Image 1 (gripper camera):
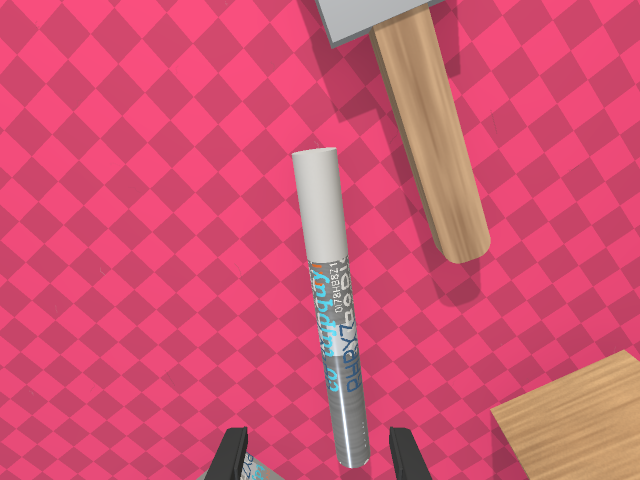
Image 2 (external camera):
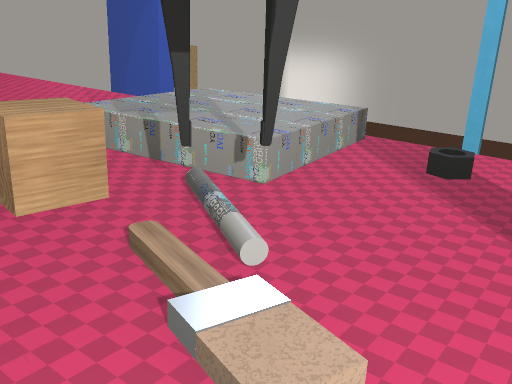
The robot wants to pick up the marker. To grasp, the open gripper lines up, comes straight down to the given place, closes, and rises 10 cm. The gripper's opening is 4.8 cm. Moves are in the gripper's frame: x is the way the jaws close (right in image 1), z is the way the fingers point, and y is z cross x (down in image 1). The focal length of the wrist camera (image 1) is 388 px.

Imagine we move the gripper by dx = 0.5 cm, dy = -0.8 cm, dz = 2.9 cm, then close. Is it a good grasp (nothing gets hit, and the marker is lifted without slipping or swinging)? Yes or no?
No
